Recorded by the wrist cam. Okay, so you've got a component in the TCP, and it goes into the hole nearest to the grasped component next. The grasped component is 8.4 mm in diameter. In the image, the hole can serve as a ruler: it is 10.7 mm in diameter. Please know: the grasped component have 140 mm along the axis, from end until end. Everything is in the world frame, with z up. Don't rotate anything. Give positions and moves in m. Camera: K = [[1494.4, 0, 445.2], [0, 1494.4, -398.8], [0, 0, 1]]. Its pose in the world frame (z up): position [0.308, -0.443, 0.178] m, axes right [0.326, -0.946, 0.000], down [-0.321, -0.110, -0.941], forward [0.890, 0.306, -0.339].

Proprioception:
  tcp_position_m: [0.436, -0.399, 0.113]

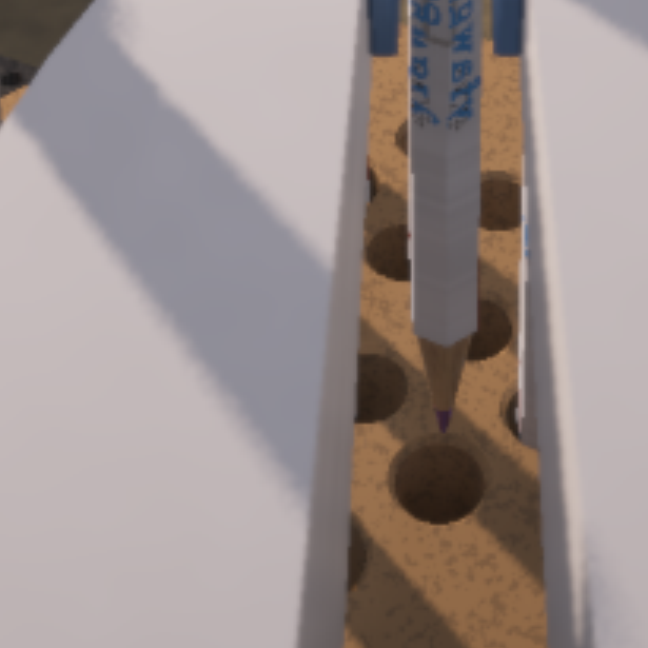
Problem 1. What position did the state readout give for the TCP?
[0.436, -0.399, 0.113]
